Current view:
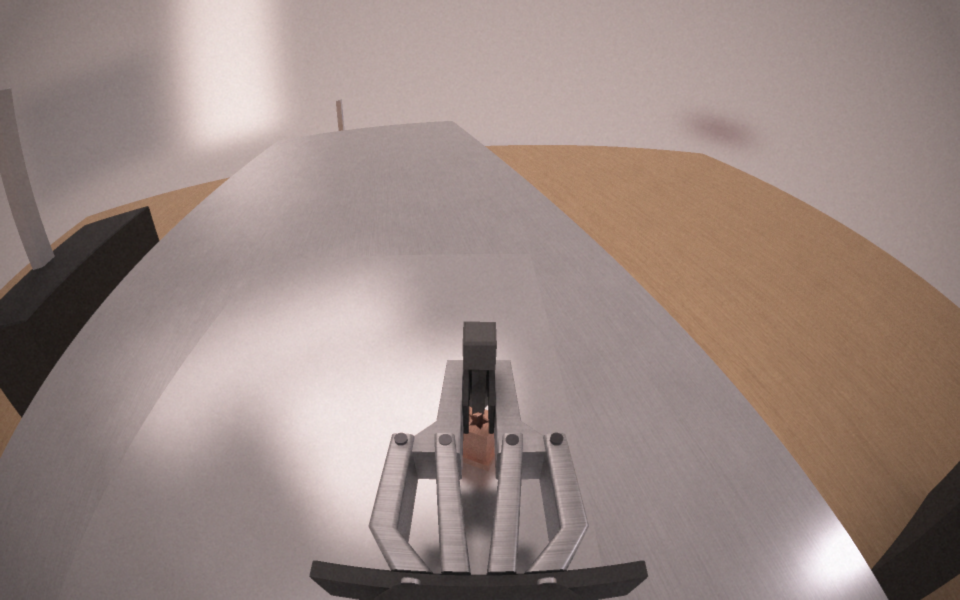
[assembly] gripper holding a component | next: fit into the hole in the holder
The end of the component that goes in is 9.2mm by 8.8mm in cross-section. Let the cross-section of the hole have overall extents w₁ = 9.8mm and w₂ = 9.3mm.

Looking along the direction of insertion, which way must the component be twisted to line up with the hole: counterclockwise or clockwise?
clockwise
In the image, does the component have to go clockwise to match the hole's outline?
Yes.
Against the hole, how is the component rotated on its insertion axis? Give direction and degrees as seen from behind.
Anticlockwise 23°
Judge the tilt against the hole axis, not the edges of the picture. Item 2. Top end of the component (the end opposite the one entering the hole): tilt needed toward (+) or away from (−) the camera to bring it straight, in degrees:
-6°
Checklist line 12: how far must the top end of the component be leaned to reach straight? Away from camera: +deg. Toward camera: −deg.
6°
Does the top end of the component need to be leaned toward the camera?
No
